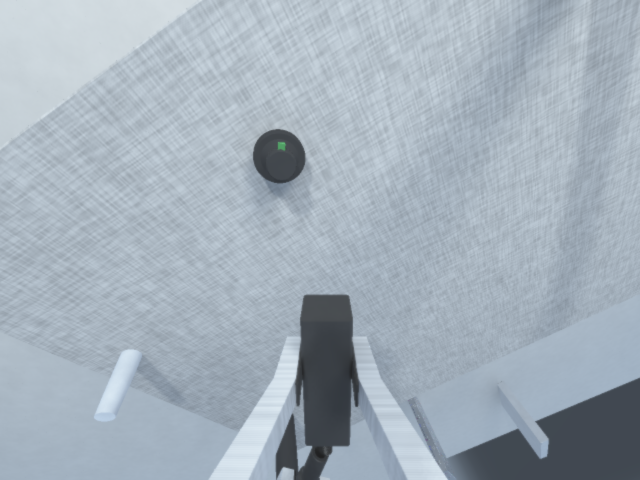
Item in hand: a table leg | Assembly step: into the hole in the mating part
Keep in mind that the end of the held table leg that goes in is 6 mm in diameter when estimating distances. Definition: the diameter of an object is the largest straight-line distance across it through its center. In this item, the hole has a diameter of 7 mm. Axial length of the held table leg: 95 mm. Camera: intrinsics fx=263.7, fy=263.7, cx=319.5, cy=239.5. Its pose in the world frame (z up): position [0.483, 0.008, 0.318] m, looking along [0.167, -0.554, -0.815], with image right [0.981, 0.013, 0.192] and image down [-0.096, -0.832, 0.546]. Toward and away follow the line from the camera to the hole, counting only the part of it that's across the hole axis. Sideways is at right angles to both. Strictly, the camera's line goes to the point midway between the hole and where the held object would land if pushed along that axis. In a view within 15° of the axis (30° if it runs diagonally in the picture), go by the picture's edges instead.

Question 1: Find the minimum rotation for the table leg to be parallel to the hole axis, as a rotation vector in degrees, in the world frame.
[3, -5, -17]
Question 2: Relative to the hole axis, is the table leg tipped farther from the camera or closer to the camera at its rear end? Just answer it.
Closer
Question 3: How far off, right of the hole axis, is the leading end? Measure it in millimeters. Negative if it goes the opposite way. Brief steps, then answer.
Leading end at (327, 450), hole at (320, 451)
Gap along the axis ≈ 2.5 mm
Pushed straight in, it lands at (326, 453)
Its miss has a component of 6.0 px right
Scale that way ≈ 1.86 px/mm
Offset = 6.0 / 1.86 = 3.2 mm
Final answer: 3.2
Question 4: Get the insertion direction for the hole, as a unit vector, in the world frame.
[-0.34, -0.92, 0.21]
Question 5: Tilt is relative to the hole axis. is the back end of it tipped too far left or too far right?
left
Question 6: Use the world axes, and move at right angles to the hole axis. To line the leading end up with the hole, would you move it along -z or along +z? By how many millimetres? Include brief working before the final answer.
Move right ≈ -3.2 mm, along [0.76, -0.13, 0.64]
Move farther from the camera ≈ -1.4 mm, along [0.56, -0.37, -0.74]
z: -3.2 × 0.64 + -1.4 × -0.74 = -1.0 mm
Final answer: -z, 1.0 mm
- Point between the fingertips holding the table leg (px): (326, 346)
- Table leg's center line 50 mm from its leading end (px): (327, 381)
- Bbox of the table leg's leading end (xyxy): [322, 445, 332, 455]
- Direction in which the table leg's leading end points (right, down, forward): [0.01, 0.95, 0.30]
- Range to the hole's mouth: 19.6 cm
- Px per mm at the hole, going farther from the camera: 1.7
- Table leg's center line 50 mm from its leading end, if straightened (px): (357, 385)
